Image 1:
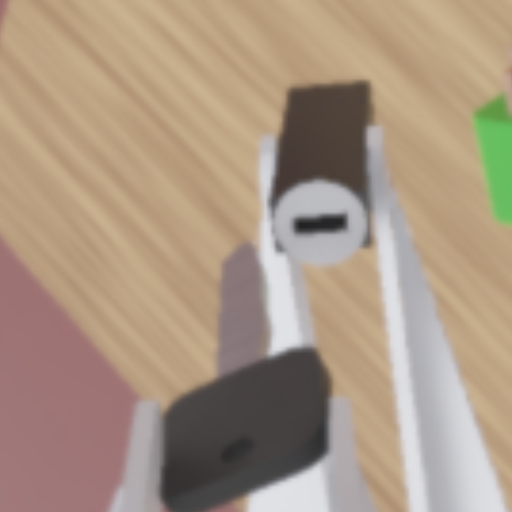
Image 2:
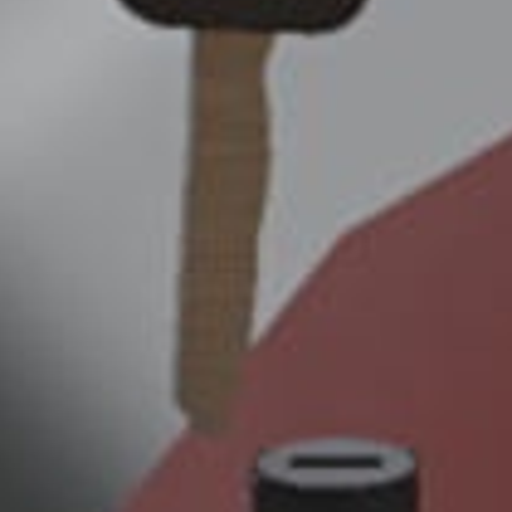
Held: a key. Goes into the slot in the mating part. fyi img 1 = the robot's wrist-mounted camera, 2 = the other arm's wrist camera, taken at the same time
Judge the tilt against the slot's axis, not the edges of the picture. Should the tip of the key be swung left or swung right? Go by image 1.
It should be swung right.
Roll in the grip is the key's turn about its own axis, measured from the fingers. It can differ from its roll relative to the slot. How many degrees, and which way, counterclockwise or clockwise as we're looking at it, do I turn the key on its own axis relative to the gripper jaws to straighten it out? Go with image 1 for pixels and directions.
25 degrees clockwise
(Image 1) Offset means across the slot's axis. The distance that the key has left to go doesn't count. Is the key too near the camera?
No
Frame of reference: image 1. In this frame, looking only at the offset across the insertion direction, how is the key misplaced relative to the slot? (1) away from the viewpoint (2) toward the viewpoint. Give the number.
1
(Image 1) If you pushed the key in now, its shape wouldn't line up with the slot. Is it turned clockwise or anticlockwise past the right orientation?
It's turned anticlockwise past it.
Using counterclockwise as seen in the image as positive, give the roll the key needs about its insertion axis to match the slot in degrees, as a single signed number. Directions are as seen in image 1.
-19
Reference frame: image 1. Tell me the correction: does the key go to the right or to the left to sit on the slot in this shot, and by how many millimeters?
To the right, 9.5 millimeters
